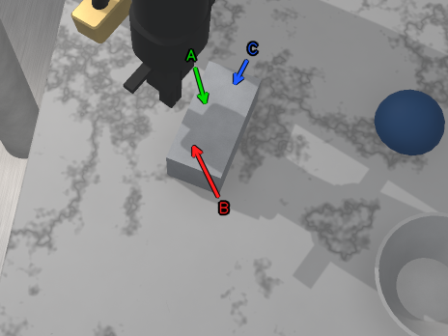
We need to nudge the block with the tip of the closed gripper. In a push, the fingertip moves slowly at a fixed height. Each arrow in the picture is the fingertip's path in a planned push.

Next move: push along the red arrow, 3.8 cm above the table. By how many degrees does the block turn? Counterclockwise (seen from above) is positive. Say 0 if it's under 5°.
-18
